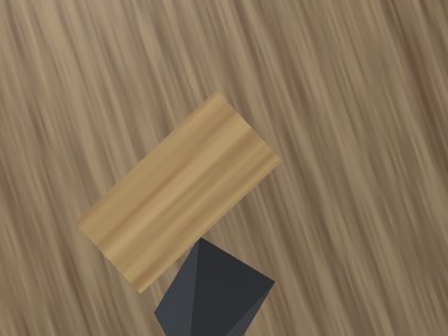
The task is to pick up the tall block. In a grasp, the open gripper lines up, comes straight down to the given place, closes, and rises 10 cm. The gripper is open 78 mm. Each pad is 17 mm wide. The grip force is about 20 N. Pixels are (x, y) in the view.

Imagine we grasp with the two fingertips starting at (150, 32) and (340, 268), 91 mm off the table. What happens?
It's held firmly, and lifts cleanly.
